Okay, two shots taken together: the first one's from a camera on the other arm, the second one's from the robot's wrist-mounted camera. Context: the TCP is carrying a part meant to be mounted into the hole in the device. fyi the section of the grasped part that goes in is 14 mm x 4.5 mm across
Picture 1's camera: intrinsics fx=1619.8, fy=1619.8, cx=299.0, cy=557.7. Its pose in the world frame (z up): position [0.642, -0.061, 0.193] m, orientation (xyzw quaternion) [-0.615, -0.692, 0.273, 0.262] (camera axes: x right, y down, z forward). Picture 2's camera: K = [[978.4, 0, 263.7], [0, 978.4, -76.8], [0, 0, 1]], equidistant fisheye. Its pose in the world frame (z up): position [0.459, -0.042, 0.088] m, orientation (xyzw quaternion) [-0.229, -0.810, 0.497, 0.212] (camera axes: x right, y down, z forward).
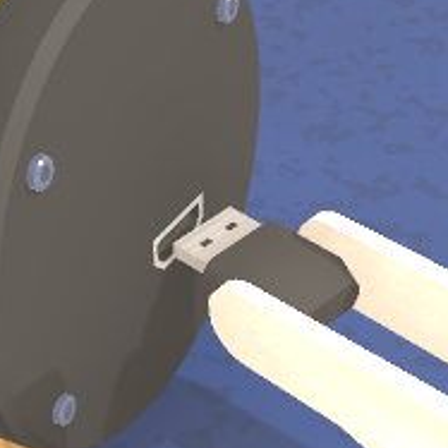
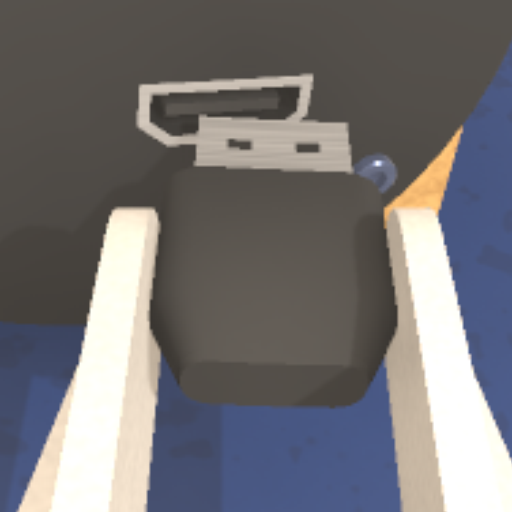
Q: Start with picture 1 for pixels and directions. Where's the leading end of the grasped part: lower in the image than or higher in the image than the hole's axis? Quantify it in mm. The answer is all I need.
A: higher, 1.2 mm

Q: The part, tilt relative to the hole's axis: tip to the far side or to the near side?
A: far side

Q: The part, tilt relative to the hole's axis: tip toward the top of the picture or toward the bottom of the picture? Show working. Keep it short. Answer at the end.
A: Tip at [201, 234]
30 mm back along its center line: [331, 309]
If it were straight, that would be at [358, 283]
The difference has a component of 32.4 px toward the bottom of the picture
At about 6.1 px/mm, that's 32.4 / 6.1 = 5.3 mm
Its tail end leans asin(5.3 / 30) = 10° that way, so its tip points toward the top of the picture
Final answer: up

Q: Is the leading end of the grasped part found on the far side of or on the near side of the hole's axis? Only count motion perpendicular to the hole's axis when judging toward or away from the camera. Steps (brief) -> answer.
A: Picture 1: tip at [201, 234], hole at [178, 235]
Picture 2: tip at [271, 136], hole at [224, 111]
Let g be the gap along the axis, d the offset away from picture 1's camera, and s the offset downward in picture 1
s ≈ -1.2 mm
In picture 1 it looks 3.7 mm out along the axis: 0.91 g + 0.42 d = 3.7
In picture 2 it looks 3.3 mm across the axis (right is positive): 0.48 d - 0.88 s = 3.3
Solving: g = 1.9 mm, d = 4.7 mm
Final answer: far side

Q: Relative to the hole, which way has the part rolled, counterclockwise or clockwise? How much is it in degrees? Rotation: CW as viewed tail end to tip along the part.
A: counterclockwise, 3°
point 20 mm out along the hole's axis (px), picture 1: [283, 267]
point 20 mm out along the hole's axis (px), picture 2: [285, 256]
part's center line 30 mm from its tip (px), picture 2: [274, 385]
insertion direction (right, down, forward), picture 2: [-0.27, -0.43, 0.86]
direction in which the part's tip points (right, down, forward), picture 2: [0.00, -0.43, 0.90]
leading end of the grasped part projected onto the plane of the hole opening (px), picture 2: [266, 124]
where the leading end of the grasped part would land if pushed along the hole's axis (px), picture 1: [191, 231]

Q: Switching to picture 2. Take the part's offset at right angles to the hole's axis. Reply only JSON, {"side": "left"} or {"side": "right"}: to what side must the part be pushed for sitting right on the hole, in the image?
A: {"side": "left"}
